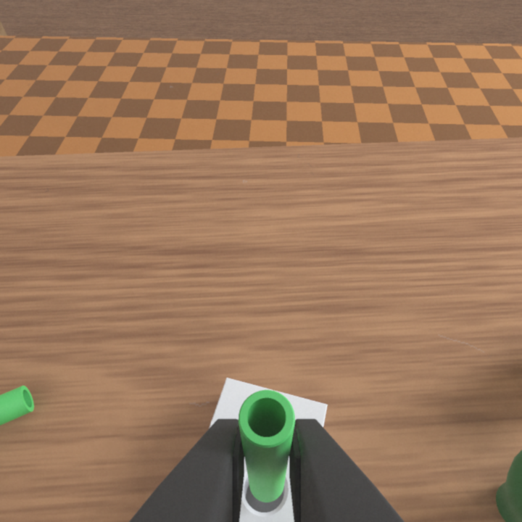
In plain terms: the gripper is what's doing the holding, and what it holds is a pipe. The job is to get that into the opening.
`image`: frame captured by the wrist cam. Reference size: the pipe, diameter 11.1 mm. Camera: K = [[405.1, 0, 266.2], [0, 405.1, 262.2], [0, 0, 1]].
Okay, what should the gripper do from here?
It's lined up and straight, so slide it straight in.
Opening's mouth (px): (264, 488)
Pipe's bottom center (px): (266, 482)
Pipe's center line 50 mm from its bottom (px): (266, 436)
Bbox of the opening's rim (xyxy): [243, 465, 284, 512]
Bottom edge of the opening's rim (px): (264, 512)
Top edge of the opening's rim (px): (264, 465)
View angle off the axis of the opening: 9.4°
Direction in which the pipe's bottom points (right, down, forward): [0.00, 0.62, 0.78]

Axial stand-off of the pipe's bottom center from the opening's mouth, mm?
Hard to tell when looking along the axis: about 0 to 13 mm. A side view would settle it.
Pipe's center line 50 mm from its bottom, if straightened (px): (266, 437)
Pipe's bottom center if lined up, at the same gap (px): (264, 484)
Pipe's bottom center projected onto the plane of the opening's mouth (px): (266, 485)
